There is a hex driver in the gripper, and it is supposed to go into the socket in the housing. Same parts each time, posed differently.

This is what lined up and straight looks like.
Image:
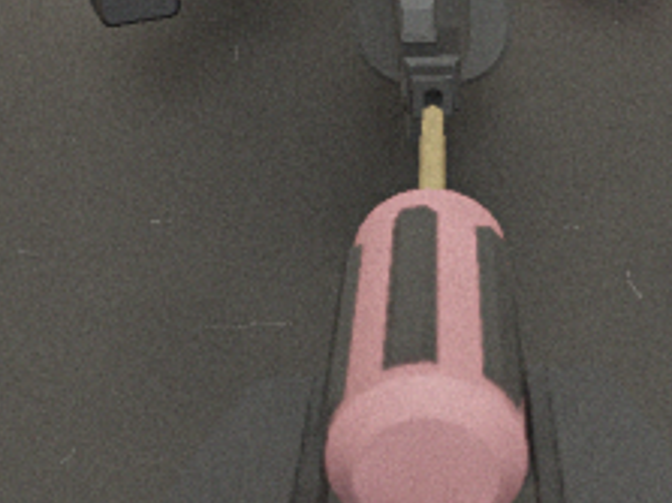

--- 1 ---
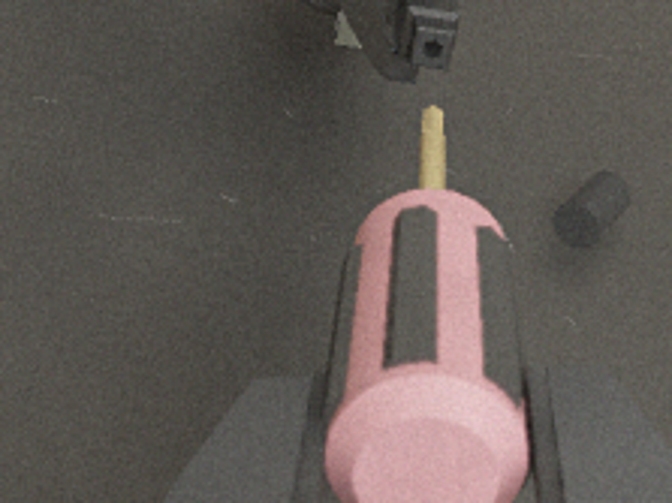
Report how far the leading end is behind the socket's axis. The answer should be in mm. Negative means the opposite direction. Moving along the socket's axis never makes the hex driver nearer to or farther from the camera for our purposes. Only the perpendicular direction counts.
1.0
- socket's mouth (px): (432, 49)

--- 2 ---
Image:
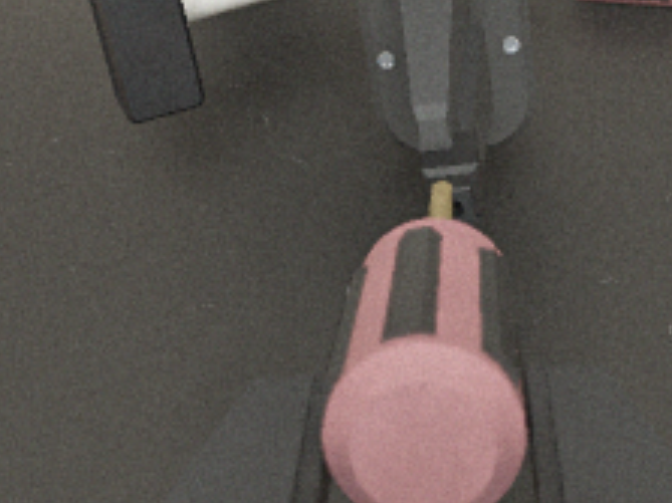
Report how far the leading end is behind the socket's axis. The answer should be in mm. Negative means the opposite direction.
-4.8
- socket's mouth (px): (453, 209)

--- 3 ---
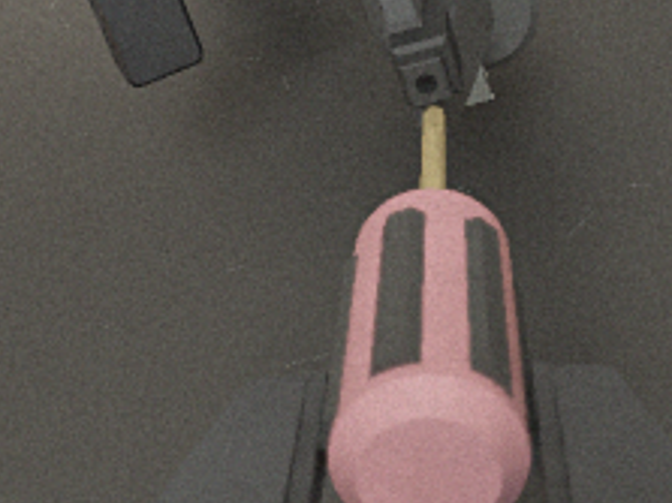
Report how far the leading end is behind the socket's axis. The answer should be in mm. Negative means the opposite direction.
5.6
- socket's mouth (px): (426, 84)

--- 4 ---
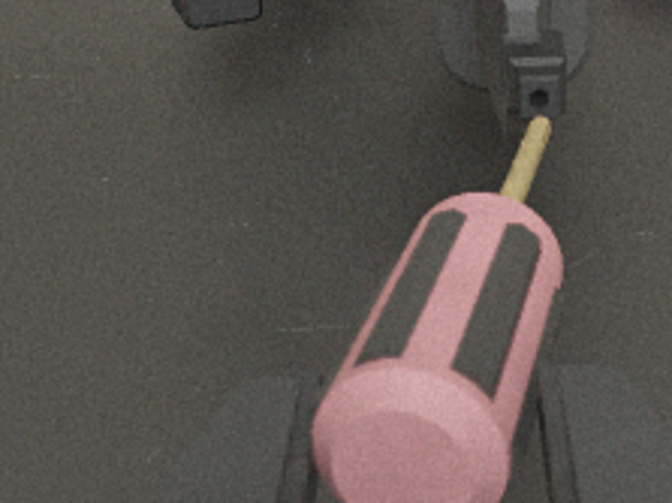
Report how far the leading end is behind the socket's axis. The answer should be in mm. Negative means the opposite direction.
1.1
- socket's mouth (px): (539, 98)

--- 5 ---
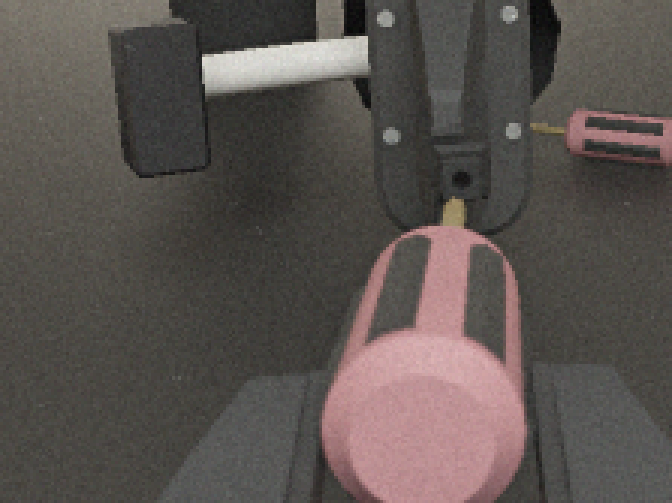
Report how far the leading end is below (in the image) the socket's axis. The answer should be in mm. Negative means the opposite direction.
2.3
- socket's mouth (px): (461, 179)

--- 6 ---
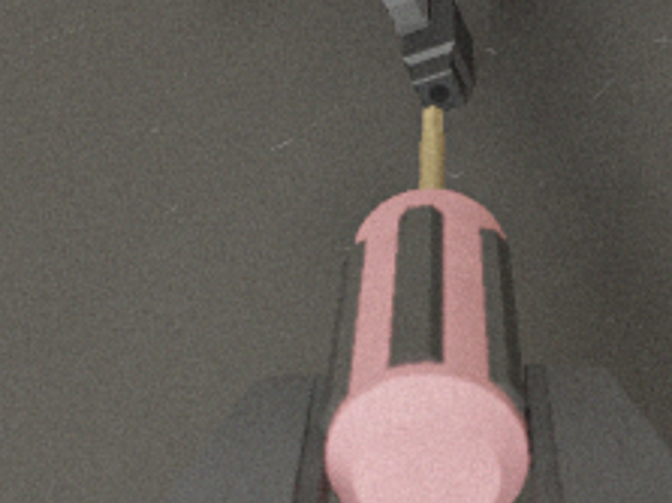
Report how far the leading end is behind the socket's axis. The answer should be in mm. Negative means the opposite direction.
-3.0
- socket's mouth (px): (439, 93)

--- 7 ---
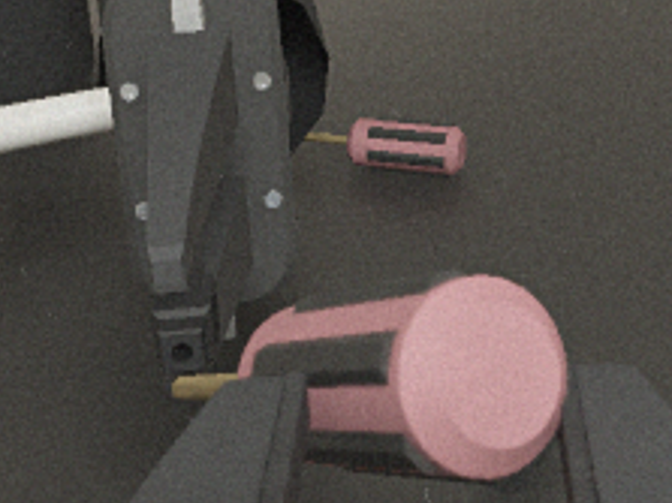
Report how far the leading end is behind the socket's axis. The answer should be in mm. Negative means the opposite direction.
1.8
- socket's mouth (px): (182, 352)
